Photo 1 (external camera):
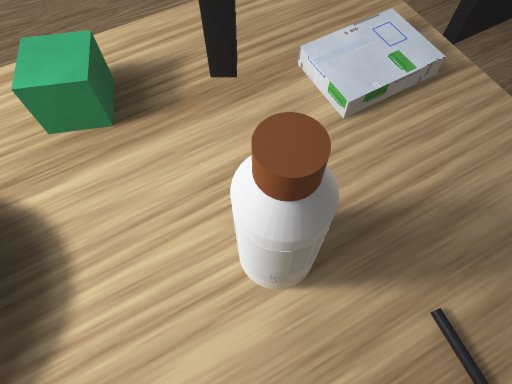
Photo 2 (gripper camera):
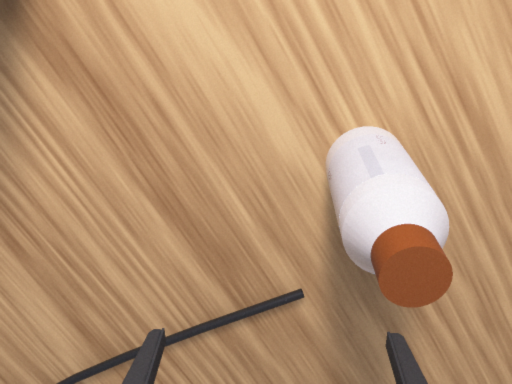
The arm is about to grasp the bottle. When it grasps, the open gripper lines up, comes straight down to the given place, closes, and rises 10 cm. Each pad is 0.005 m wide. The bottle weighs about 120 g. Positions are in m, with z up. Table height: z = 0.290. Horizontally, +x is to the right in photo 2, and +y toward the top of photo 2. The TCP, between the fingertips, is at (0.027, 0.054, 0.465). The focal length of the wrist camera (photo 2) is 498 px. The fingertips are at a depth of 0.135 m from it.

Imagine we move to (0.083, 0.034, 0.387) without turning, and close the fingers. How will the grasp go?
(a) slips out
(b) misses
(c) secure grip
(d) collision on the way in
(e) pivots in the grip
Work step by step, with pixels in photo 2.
Open fingertips: (334, 252) and (476, 253)
Their height above the table: 0.097 m
Way in: clear.
The fingers overlap it by 0.023 m from their tips.
Width at the pads: 0.030 m
Once gripped, the pads press on it about 30° from head-on.
Weight: about 120 g
Center of mass: (381, 201), 0.003 m horizontally from the middle of where it's gripped
The pads can hold that.
Answer: c

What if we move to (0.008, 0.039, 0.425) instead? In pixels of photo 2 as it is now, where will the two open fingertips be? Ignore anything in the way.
(139, 291) and (306, 293)

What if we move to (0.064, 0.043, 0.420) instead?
(293, 275) and (461, 277)

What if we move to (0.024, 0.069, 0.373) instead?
(198, 162) and (338, 162)
